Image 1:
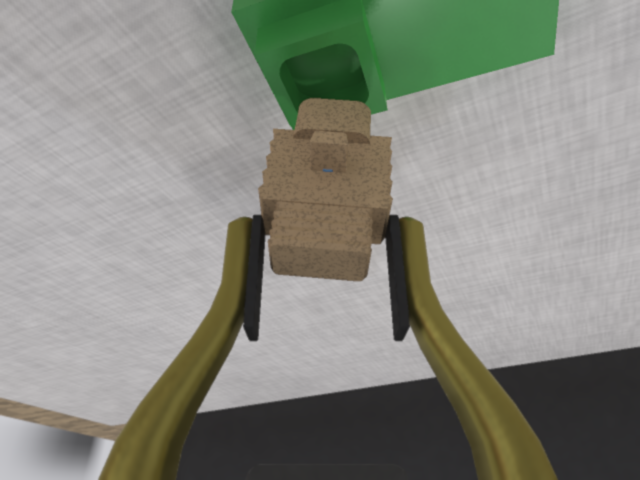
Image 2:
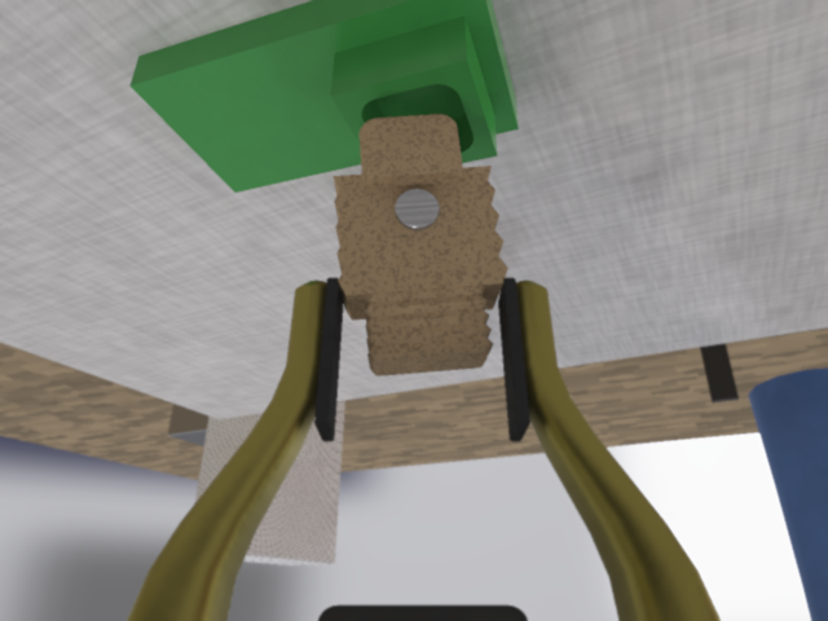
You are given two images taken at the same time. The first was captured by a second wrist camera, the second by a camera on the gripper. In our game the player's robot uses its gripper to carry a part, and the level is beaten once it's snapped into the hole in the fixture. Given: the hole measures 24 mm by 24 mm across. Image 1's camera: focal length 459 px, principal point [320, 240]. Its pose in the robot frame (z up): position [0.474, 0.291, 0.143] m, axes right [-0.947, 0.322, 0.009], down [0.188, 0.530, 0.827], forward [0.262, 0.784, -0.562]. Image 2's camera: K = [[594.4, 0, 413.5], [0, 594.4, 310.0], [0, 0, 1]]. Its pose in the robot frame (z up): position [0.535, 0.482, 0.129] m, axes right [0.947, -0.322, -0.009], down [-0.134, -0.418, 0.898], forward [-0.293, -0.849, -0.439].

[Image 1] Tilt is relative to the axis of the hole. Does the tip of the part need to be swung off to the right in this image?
No.
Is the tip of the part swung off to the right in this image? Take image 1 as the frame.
Yes.
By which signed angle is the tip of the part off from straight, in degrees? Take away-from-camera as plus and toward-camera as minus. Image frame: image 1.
+5°
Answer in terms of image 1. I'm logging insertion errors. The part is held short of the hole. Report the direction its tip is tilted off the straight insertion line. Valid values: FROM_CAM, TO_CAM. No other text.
FROM_CAM
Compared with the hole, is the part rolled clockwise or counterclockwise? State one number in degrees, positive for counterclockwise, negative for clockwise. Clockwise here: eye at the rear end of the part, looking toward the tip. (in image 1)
-20
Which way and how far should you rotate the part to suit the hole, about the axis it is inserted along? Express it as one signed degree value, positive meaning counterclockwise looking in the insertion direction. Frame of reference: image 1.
+20°
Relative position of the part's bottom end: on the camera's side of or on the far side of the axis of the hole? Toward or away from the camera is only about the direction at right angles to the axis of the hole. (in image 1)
far side
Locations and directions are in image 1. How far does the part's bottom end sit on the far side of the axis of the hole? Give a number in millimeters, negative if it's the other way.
7
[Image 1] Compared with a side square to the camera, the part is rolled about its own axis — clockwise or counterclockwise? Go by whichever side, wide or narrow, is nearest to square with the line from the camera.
counterclockwise
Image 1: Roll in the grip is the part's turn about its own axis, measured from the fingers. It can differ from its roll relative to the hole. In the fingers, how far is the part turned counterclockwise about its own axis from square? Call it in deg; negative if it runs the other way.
-1
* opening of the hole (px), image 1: [325, 84]
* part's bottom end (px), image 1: [334, 128]
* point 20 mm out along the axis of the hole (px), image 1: [326, 129]
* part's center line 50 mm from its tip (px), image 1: [319, 260]
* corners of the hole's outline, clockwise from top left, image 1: [273, 63], [352, 38], [372, 104], [302, 123]
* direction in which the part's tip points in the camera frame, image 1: [0.09, -0.77, 0.63]
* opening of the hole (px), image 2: [419, 127]
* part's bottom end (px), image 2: [407, 145]
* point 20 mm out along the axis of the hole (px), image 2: [418, 194]
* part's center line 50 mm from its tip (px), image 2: [429, 358]
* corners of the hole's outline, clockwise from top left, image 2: [353, 104], [453, 78], [478, 149], [390, 168]
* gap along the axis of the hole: 12 mm
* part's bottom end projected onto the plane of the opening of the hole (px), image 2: [408, 106]
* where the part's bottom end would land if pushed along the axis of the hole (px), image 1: [333, 102]
